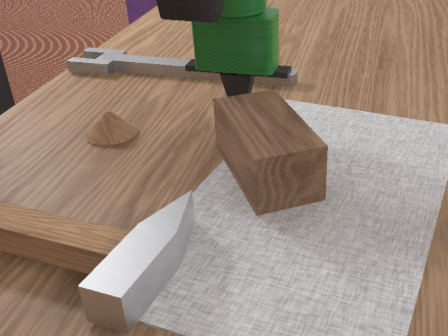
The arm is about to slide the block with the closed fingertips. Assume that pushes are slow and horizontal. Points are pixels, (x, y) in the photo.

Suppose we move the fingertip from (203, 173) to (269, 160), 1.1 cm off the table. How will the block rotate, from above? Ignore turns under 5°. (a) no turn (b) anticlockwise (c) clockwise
a
